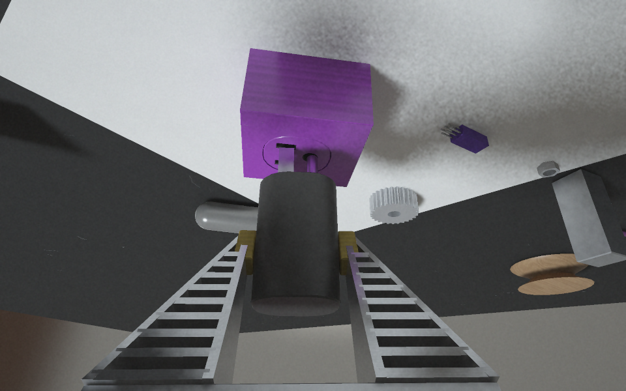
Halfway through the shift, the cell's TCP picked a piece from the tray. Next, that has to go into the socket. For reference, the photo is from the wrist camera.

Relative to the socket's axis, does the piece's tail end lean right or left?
right
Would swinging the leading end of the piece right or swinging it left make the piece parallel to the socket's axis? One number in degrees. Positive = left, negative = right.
-2.0
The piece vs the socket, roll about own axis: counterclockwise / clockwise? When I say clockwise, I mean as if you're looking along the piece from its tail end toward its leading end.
counterclockwise
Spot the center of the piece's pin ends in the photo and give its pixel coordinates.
[298, 157]
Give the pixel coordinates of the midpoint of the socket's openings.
[296, 156]
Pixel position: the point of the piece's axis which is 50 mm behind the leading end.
[296, 267]
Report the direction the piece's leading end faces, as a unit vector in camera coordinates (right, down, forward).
[0.00, -0.87, 0.49]
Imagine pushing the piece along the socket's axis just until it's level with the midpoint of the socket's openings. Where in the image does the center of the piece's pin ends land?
[298, 156]
